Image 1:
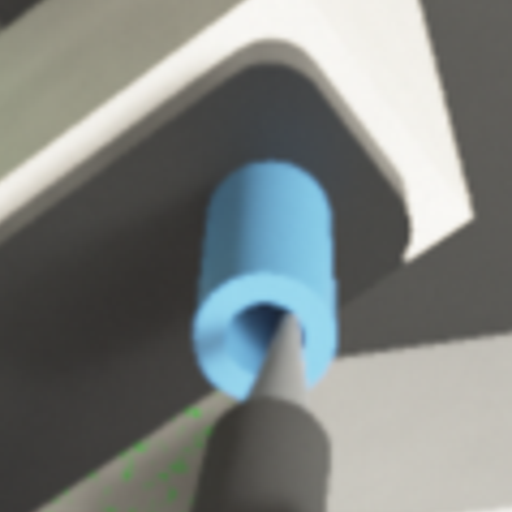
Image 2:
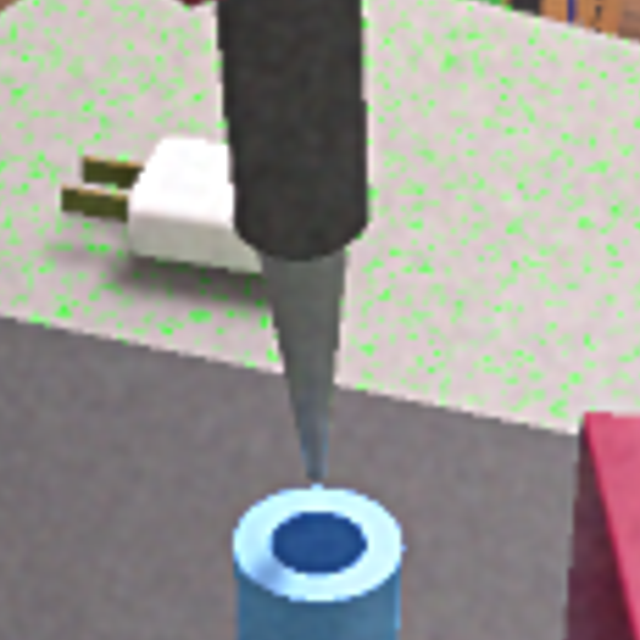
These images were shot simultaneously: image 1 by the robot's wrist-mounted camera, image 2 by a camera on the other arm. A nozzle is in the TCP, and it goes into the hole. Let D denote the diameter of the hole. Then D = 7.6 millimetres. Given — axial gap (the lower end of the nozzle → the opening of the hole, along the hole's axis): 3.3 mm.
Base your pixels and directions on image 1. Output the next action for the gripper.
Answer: Swing the nozzle's back end 4 degrees right, pivoting on its tip. Move the nozzle 2.4 mm left and 3.4 mm to the far side. Then push it straight in.
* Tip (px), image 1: [291, 320]
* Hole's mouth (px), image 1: [264, 339]
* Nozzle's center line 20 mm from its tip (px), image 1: [273, 423]
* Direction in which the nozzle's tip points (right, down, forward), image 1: [0.07, -0.45, 0.89]
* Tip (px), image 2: [315, 474]
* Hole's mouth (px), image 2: [318, 542]
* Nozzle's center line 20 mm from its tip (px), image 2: [304, 272]
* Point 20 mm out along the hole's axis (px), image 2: [319, 334]
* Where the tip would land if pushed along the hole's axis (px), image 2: [315, 507]
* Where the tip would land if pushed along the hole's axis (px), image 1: [291, 305]

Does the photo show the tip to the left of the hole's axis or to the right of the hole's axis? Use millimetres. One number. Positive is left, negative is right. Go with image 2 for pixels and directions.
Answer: 0.2

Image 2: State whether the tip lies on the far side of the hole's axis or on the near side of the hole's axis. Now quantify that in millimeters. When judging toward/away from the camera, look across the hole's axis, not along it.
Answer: 4.2 mm to the far side

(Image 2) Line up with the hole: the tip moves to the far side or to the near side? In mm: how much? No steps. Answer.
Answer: 4.2 mm to the near side

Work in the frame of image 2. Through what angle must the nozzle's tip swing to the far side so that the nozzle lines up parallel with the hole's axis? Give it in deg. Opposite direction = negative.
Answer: -3

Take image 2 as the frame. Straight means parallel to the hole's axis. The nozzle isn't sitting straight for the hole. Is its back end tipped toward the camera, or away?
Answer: Toward
